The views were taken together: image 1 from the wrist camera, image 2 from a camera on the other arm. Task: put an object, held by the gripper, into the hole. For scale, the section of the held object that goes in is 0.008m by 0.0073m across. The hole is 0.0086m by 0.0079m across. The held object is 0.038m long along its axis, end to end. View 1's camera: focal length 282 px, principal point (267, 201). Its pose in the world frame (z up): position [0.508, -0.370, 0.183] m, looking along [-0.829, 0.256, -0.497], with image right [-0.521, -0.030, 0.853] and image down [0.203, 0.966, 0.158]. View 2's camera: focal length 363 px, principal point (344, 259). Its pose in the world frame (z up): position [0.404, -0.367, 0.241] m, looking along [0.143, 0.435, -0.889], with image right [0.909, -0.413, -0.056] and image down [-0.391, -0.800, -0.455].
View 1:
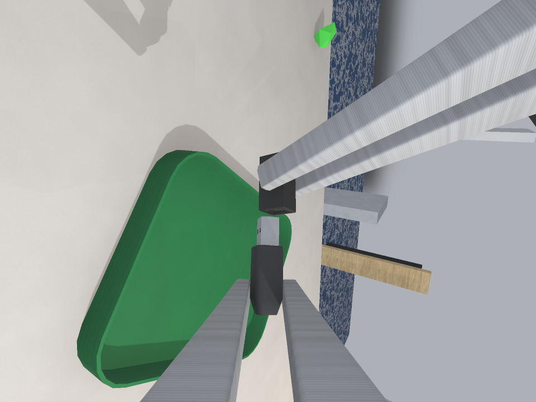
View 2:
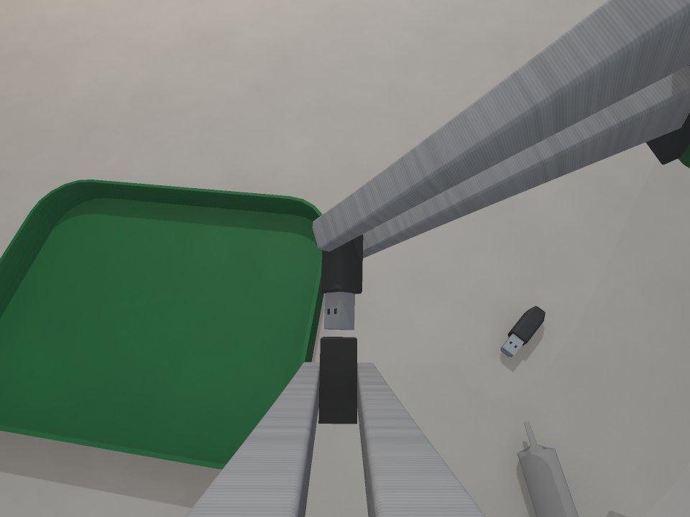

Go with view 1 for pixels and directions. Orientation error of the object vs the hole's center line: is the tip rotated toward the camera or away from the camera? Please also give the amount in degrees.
away, 1 degree
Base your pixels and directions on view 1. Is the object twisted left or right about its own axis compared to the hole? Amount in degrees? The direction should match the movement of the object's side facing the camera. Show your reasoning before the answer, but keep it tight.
Across its tip, its midline runs from (259, 217) to (275, 218)
Matched to the hole, that would run from (263, 216) to (272, 219)
So it's rolled about 40° left
Final answer: left, 40 degrees
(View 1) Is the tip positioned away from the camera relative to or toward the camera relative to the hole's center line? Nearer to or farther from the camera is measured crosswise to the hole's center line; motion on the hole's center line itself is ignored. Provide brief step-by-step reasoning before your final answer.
View 1: tip at (267, 218), hole at (277, 211)
View 2: tip at (340, 329), hole at (338, 337)
Let g be the gap along the axis, d the offset away from view 1's camera, and s the offset to the right in view 1
s ≈ -4.1 mm
In view 1 it looks 2.7 mm out along the axis: 0.97 g + 0.23 d = 2.7
In view 2 it looks 0.4 mm across the axis (right is positive): -0.86 d - 0.51 s = 0.4
Solving: g = 2.3 mm, d = 2.0 mm
Final answer: away
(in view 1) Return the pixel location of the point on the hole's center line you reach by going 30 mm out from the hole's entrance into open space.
(277, 287)
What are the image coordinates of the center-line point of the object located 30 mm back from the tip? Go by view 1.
(266, 292)
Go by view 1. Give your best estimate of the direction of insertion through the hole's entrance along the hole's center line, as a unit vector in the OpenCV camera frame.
[0.01, -0.96, 0.26]
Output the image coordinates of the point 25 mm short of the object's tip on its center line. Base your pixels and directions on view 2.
(342, 254)
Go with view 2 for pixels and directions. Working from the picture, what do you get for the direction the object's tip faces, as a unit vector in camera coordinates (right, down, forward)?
[-0.03, 0.98, -0.19]
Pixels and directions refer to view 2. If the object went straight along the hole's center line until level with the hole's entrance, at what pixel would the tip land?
(340, 336)
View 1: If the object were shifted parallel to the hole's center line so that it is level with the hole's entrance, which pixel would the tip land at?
(267, 212)
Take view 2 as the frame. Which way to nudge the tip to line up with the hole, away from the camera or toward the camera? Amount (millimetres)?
toward, 4.5 mm
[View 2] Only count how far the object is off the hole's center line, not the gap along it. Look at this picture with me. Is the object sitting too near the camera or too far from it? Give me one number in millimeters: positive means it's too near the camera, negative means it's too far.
-4.5 mm
